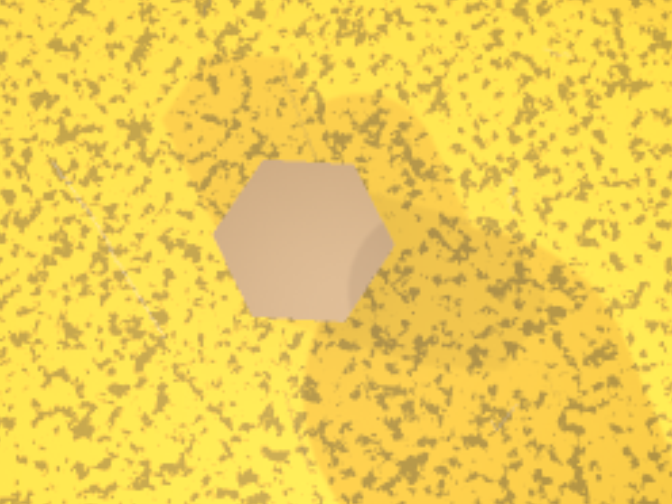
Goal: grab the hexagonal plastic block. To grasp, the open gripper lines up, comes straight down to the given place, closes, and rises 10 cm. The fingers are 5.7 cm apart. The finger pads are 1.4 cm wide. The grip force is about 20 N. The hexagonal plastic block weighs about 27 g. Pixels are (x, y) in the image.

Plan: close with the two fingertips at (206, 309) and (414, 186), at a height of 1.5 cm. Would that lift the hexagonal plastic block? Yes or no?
Yes
